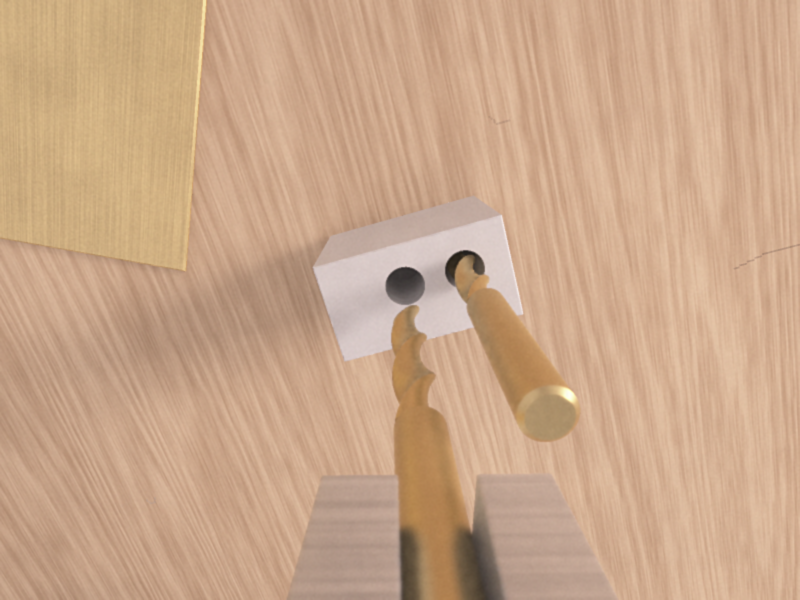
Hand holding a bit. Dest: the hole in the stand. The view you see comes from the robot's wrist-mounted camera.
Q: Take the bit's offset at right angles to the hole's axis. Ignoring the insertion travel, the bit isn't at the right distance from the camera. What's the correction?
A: Bring it closer to the camera.
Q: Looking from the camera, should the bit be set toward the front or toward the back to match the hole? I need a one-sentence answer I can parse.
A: It should be set toward the front.
